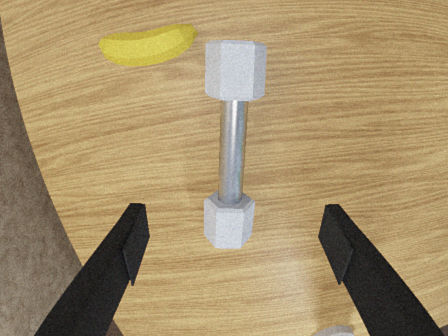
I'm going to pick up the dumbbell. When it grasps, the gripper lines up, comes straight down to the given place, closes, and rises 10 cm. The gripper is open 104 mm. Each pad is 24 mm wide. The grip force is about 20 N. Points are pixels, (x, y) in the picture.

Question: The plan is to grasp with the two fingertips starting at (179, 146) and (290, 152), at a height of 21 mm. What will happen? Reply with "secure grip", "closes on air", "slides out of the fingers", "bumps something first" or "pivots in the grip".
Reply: secure grip
